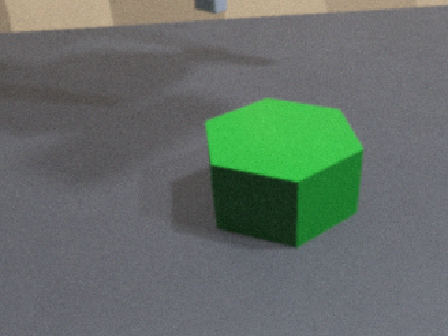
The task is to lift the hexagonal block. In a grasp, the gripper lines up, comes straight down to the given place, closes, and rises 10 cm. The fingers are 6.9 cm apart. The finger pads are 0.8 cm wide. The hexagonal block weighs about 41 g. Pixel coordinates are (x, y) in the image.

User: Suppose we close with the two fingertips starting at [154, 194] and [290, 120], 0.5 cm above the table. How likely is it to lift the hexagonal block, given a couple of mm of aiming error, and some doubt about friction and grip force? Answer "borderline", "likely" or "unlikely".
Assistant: unlikely
